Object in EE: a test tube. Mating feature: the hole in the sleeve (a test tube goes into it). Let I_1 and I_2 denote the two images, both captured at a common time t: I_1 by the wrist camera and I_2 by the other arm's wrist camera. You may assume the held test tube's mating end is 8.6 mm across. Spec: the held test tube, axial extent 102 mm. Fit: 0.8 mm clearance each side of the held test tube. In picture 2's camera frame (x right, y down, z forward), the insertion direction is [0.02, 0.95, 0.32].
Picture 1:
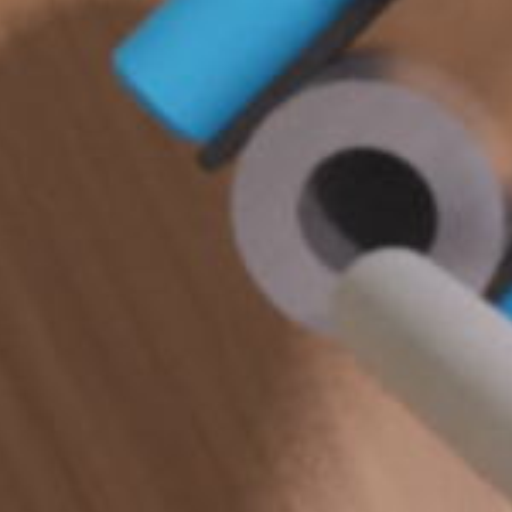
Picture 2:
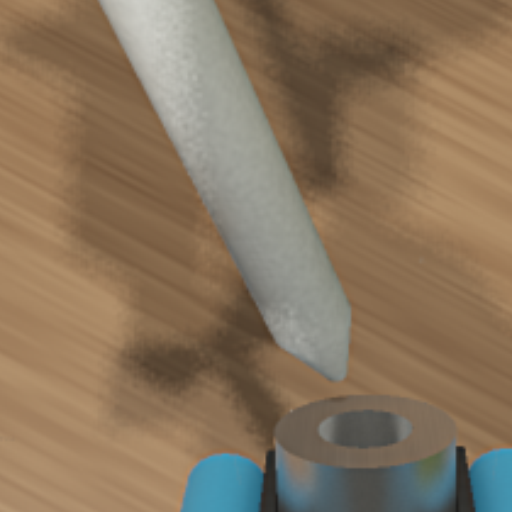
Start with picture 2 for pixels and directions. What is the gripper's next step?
Tilt the test tube's back end 18° right and 21° to the far side, pivoting on its tip. Move the test tube 3 mm right and 2 mm to the near side. Then slide it straight in.
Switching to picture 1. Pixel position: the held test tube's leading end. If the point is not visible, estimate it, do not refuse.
(359, 284)
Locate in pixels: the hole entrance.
(367, 215)
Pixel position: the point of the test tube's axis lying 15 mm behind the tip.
(422, 336)
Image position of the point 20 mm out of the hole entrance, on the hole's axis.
(307, 287)
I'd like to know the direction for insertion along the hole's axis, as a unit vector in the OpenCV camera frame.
[0.00, -0.31, 0.95]
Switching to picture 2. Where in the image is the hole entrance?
(365, 428)
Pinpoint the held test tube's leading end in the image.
(337, 375)
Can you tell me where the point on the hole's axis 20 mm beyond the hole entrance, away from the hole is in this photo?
(361, 247)
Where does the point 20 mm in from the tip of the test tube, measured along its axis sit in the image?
(267, 229)
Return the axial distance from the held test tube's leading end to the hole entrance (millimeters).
5
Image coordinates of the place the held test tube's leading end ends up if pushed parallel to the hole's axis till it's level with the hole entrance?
(339, 420)
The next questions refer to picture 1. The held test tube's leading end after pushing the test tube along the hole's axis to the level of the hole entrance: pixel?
(374, 265)
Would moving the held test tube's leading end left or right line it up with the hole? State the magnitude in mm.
0 mm
